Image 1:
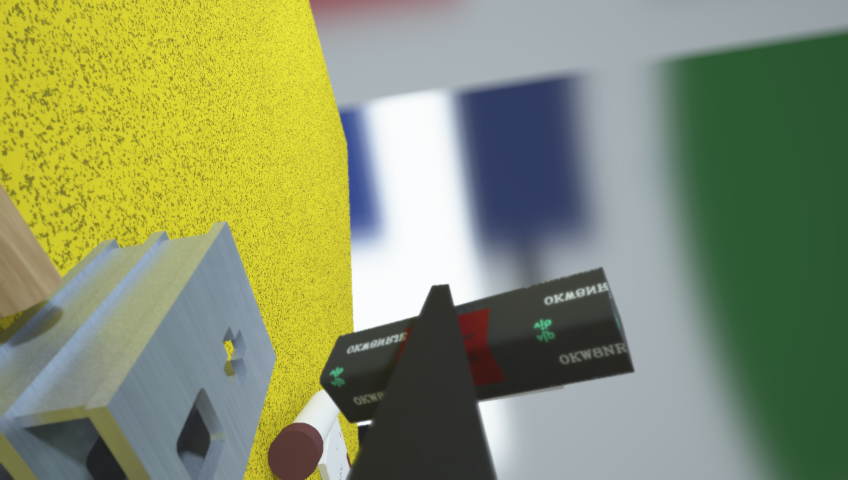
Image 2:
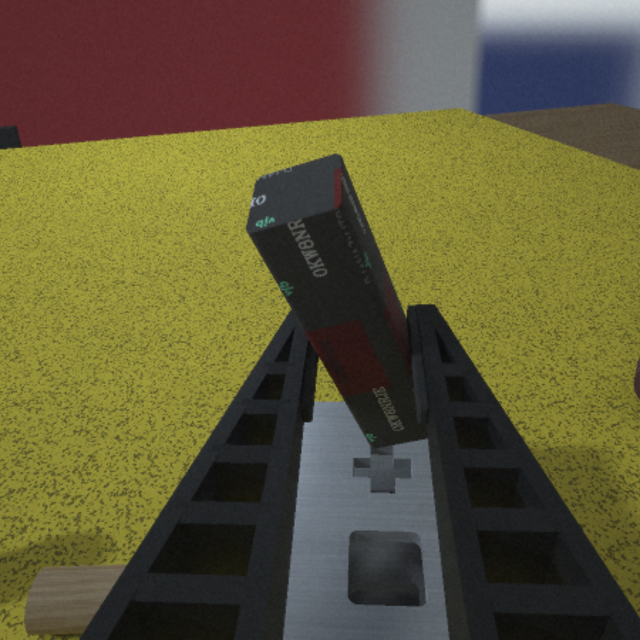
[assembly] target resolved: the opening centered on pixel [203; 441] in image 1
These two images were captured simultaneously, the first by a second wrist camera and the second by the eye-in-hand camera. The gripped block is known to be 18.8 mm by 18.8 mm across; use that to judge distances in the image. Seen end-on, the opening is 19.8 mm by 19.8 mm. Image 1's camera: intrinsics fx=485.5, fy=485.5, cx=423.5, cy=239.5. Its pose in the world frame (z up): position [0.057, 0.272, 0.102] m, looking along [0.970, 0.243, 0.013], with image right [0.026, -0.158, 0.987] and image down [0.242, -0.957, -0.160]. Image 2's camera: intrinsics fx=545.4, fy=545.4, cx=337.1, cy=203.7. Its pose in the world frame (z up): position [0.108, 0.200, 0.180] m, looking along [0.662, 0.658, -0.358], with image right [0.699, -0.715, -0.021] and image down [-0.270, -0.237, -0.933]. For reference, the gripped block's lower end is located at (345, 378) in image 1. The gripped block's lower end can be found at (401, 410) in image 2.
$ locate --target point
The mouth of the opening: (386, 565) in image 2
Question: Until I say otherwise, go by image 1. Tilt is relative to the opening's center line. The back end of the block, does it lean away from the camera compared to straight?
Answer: No
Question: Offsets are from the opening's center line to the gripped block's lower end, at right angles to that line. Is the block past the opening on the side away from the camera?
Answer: Yes
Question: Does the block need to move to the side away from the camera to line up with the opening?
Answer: No
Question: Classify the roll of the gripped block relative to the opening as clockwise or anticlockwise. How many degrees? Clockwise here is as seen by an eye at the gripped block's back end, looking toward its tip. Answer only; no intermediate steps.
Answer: 0 degrees
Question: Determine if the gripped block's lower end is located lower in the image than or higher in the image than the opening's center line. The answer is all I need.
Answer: higher
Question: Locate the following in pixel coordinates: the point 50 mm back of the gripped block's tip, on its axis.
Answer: (509, 341)
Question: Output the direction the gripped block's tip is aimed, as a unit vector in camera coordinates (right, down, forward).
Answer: [-0.89, 0.29, 0.36]
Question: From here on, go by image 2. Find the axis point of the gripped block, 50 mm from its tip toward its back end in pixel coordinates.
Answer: (340, 284)
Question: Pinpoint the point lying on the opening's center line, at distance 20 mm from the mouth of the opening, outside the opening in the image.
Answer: (387, 509)
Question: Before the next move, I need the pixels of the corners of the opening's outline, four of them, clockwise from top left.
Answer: (349, 530), (420, 532), (428, 606), (347, 604)
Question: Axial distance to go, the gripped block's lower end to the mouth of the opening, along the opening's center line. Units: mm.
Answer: 34 mm
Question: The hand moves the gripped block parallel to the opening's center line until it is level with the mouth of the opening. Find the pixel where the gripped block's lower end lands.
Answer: (398, 503)
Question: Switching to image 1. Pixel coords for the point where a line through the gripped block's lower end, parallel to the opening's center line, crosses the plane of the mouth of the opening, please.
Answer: (229, 397)
